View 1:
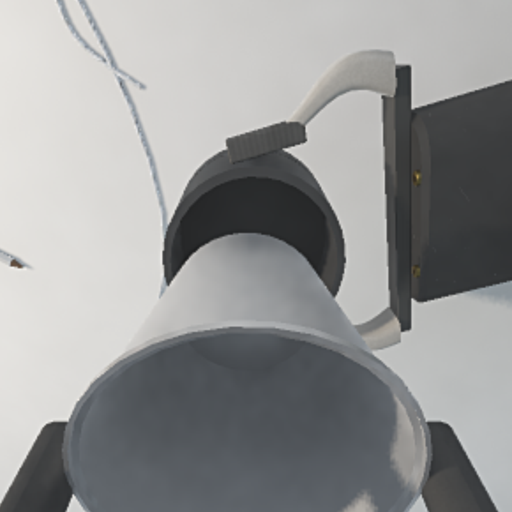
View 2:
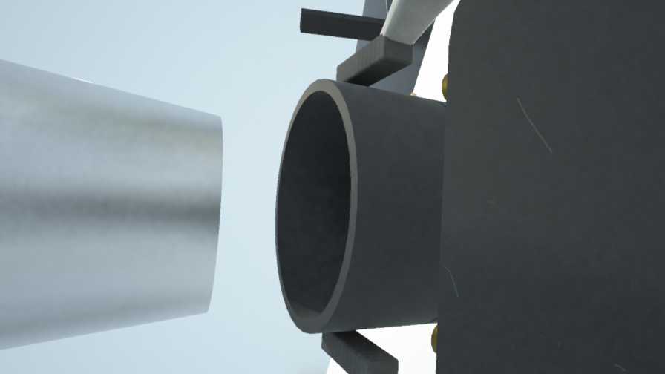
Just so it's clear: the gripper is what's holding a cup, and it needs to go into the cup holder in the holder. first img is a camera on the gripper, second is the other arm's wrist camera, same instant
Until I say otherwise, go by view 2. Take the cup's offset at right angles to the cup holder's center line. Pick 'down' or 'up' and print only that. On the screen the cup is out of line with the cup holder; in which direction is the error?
down

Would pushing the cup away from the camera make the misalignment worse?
Yes
